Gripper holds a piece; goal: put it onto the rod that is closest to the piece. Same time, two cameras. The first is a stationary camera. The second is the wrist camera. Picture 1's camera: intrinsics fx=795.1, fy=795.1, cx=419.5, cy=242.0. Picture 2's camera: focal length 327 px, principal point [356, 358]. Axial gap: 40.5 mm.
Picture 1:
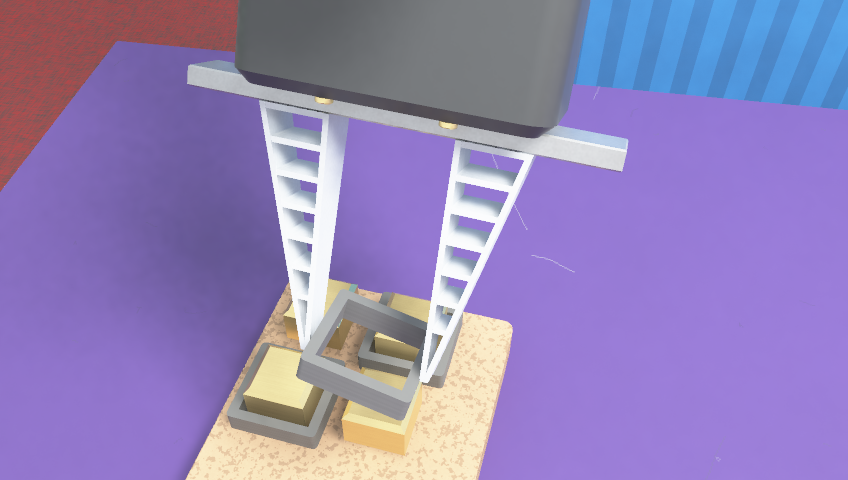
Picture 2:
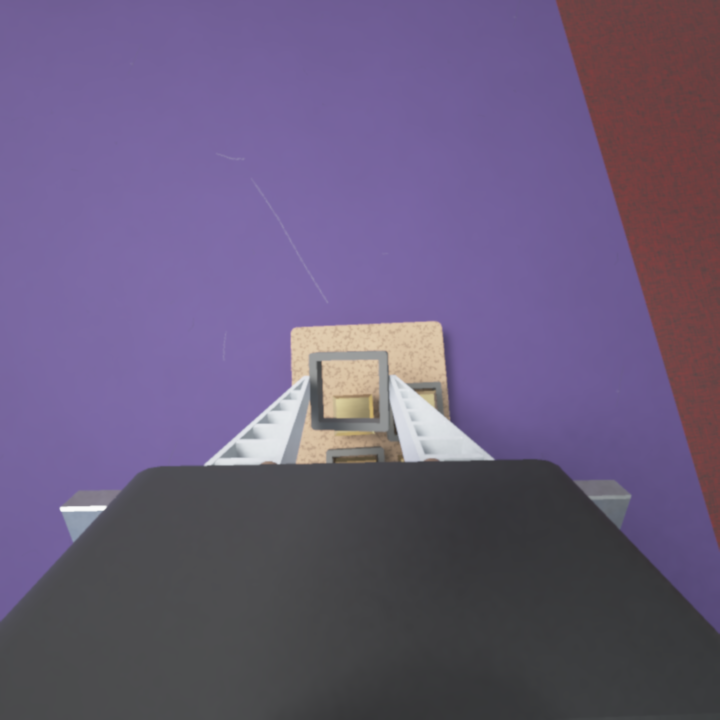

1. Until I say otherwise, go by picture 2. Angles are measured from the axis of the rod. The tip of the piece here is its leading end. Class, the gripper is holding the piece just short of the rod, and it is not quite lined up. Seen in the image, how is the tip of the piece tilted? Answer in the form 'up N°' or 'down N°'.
up 12°

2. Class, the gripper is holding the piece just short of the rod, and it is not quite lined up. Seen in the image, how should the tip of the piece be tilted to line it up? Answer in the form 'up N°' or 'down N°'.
down 12°

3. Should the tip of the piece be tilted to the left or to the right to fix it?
The tip should be tilted to the left.

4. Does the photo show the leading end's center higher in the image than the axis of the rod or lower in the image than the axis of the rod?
higher

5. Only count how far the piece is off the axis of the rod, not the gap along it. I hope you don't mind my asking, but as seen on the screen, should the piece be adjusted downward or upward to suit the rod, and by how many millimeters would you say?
Downward, 13 mm

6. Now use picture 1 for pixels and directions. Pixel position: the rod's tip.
[382, 396]

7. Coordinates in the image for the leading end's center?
[367, 361]

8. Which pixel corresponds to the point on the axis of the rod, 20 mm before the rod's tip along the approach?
[380, 364]

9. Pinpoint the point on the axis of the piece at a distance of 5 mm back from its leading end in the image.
[370, 350]

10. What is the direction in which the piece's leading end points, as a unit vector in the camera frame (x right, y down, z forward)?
[-0.26, 0.75, 0.60]

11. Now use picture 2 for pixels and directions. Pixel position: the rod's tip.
[353, 414]

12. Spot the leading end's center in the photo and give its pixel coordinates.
[351, 388]

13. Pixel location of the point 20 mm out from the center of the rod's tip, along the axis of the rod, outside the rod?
[353, 416]

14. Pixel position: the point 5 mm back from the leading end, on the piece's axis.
[349, 390]

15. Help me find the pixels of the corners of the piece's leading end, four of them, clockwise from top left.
[314, 352], [388, 350], [390, 426], [317, 425]

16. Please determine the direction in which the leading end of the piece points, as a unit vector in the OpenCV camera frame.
[0.18, -0.06, 0.98]

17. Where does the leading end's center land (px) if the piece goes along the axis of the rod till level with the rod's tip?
[351, 392]

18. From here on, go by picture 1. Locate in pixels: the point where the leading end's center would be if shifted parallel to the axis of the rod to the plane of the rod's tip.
[372, 428]

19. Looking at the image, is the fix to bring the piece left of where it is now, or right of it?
The fix is to bring it right.

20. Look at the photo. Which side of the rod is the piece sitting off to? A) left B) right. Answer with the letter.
A

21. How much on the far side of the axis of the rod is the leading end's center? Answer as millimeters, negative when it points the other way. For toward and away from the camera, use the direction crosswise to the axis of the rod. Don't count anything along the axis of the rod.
-13

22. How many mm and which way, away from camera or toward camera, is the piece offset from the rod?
13 mm toward the camera.

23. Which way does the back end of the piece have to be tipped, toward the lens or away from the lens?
Toward the lens

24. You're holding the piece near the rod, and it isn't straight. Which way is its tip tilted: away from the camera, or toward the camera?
toward
